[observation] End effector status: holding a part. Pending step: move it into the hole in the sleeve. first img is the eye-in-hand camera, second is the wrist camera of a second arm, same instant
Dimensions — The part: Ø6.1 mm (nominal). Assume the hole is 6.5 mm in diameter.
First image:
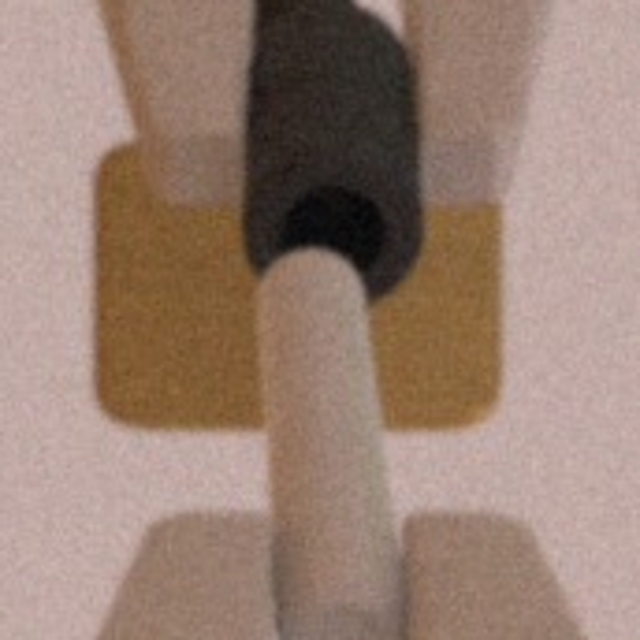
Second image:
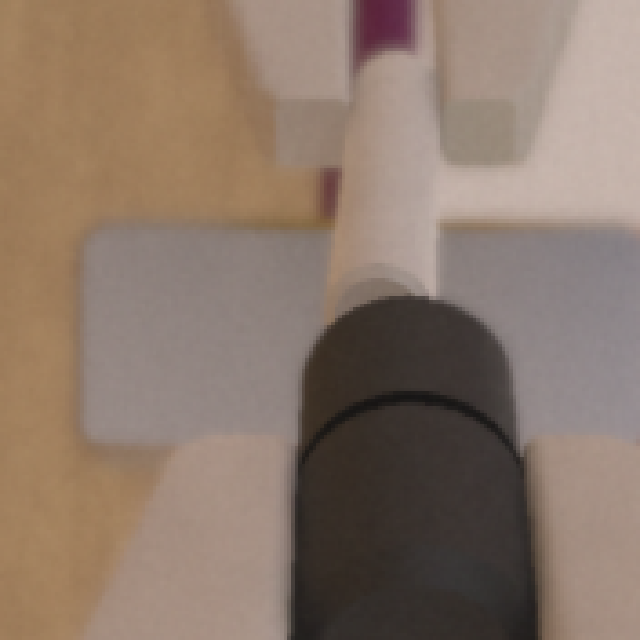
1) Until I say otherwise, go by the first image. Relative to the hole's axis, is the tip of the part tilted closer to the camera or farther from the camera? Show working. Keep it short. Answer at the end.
If it were straight, the part would be seen about 29° from end-on
It's seen about 26° from end-on
Its tail end leans 29 - 26 = 3° closer to the camera, so its tip points farther from the camera
Final answer: farther
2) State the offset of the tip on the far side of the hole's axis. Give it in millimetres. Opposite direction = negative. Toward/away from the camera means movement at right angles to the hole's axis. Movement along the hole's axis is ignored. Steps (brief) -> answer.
Tip at (309, 294), hole at (333, 235)
Gap along the axis ≈ 6.9 mm
Pushed straight in, it lands at (309, 237)
Its miss has a component of 2.3 px farther from the camera
Scale that way ≈ 14.93 px/mm
Offset = 2.3 / 14.93 = 0.2 mm
Final answer: 0.2
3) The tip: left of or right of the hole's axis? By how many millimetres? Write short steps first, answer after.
Tip at (309, 294), hole at (333, 235)
Gap along the axis ≈ 6.9 mm
Pushed straight in, it lands at (309, 237)
Its miss has a component of 23.8 px left
Scale that way ≈ 16.63 px/mm
Offset = 23.8 / 16.63 = 1.4 mm
Final answer: 1.4 mm left
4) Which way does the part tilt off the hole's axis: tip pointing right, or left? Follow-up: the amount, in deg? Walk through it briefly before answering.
Tip at (309, 294)
30 mm back along its center line: (337, 573)
If it were straight, that would be at (312, 602)
The difference has a component of 25.3 px right
At about 21.12 px/mm, that's 25.3 / 21.12 = 1.2 mm
Its tail end leans asin(1.2 / 30) = 2° that way, so its tip points left
Final answer: 2 deg left
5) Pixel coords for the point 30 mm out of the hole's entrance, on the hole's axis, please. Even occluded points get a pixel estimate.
(340, 517)
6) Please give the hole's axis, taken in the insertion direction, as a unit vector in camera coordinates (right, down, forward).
[0.00, -0.60, 0.80]
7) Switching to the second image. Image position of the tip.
(378, 319)
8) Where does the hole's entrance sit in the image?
(406, 386)
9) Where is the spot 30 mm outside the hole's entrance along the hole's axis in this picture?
(400, 146)
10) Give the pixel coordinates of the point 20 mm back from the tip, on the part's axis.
(389, 181)
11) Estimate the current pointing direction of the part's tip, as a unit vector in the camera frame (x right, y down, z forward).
[-0.04, 0.50, -0.86]
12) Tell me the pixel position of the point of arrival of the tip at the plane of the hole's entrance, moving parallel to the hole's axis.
(379, 383)
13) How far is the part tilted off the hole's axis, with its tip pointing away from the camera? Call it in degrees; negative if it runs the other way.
-3
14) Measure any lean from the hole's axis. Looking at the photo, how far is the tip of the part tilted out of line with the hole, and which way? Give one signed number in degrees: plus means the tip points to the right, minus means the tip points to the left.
-2°
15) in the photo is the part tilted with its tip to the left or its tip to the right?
left
